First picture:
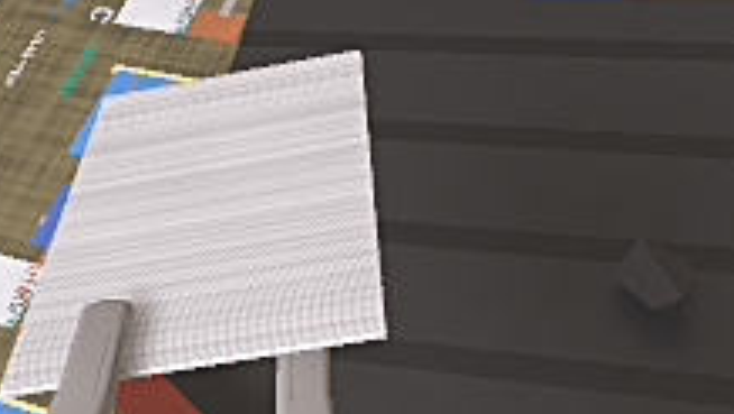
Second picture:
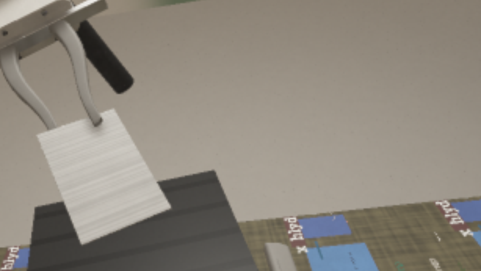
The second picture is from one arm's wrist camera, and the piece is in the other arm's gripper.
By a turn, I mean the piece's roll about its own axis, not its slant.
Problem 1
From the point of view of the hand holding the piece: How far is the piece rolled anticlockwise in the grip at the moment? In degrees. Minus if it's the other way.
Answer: 13

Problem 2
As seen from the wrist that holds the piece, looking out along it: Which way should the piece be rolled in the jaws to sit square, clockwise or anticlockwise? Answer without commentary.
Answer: clockwise

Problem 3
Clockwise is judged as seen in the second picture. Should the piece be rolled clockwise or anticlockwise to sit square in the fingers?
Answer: anticlockwise

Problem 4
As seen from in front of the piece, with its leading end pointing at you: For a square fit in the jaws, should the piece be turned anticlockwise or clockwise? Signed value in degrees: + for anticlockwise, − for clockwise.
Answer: 13
